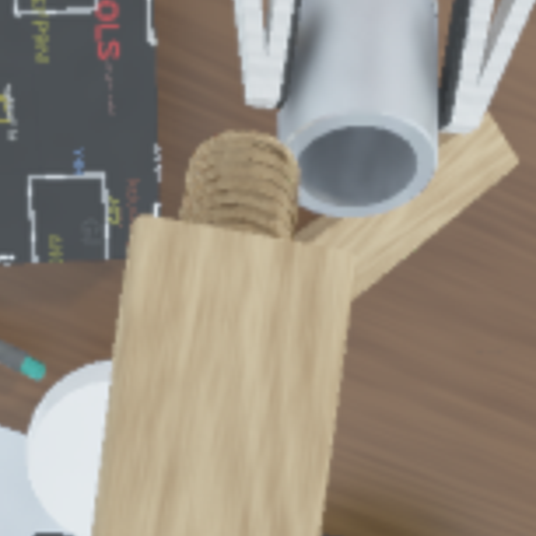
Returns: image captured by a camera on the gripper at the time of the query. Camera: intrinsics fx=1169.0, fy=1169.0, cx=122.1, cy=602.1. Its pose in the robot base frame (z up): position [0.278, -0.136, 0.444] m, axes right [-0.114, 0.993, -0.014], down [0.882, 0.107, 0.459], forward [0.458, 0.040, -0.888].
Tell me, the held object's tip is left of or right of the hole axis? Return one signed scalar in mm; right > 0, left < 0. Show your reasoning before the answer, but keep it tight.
Tip at [244, 171], hole at [355, 168]
Gap along the axis ≈ 5.8 mm
Pushed straight in, it lands at [246, 137]
Its miss has a component of 110.7 px left
Scale that way ≈ 7.11 px/mm
Offset = 110.7 / 7.11 = 15.6 mm
So: -15.6
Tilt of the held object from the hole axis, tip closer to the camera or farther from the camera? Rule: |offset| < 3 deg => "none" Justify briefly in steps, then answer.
Tip at [244, 171]
50 mm back along its center line: [204, 480]
If it were straight, that would be at [222, 500]
The difference has a component of 17.7 px closer to the camera
At about 3.46 px/mm, that's 17.7 / 3.46 = 5.1 mm
Its tail end leans asin(5.1 / 50) = 6° that way, so its tip points farther from the camera
So: Farther
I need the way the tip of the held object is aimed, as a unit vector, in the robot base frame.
[-0.62, 0.06, -0.78]
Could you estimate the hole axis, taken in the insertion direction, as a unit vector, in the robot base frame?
[-0.69, 0.00, -0.72]
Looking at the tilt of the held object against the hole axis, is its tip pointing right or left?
Right
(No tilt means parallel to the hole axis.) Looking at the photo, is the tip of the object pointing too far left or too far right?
It's pointing too far right.
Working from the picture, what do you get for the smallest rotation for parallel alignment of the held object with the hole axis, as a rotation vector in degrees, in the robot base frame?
[-2, 5, 2]
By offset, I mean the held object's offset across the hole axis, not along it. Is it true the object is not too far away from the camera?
Yes
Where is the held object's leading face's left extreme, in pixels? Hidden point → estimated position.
[192, 170]
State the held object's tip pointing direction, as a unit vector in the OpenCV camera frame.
[0.14, -0.90, 0.41]
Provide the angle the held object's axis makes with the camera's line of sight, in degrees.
45 deg
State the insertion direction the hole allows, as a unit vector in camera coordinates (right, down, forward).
[0.09, -0.94, 0.33]
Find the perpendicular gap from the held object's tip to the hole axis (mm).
16.8 mm
